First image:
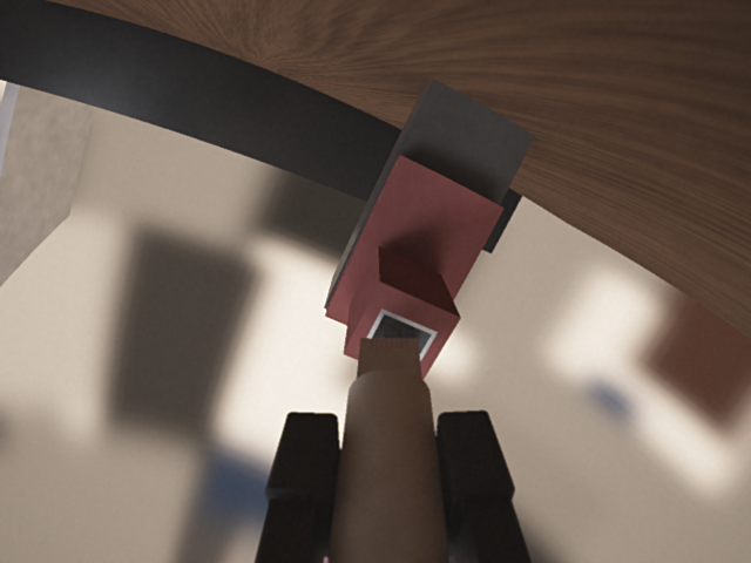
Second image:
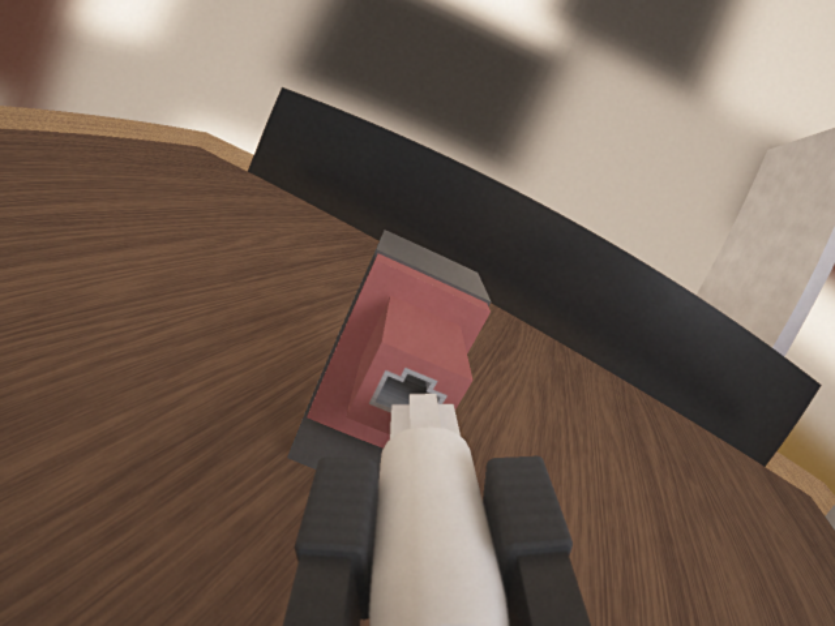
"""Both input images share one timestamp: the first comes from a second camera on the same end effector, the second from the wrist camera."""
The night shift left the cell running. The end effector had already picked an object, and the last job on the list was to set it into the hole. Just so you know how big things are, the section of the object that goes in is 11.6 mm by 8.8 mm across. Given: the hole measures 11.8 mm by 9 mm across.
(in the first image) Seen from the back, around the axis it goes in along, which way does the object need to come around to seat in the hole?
Clockwise
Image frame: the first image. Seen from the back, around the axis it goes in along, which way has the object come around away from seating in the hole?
Counterclockwise
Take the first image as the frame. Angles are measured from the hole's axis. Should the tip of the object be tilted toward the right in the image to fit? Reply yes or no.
no
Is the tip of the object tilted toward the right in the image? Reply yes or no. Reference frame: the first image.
yes
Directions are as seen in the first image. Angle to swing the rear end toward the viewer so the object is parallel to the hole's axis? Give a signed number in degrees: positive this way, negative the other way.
5
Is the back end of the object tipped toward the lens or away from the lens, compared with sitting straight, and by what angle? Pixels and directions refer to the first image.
Away from the lens, 5°
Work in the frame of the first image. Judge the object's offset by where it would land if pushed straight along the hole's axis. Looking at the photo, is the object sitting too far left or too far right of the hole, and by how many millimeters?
Too far left, 2.9 mm
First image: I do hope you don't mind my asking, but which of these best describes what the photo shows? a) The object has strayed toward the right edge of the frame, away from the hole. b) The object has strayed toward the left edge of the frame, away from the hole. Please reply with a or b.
b
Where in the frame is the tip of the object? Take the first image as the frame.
[388, 351]
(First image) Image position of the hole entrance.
[401, 336]
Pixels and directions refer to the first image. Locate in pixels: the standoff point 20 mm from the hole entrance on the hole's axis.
[407, 387]
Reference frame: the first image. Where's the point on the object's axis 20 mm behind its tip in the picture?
[389, 417]
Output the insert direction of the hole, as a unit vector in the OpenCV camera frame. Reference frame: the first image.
[0.00, -0.34, 0.94]
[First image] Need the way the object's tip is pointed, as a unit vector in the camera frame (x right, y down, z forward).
[0.03, -0.42, 0.91]
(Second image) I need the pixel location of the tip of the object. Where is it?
[422, 419]
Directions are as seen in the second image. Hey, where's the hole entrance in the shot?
[407, 399]
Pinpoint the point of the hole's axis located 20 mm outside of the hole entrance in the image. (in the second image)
[405, 460]
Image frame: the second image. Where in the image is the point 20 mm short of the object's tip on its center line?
[427, 479]
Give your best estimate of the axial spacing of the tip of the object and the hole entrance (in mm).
6.9
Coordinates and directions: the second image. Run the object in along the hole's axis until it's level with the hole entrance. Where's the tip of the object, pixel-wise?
[422, 400]
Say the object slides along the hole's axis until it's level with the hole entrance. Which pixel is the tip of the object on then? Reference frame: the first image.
[388, 335]
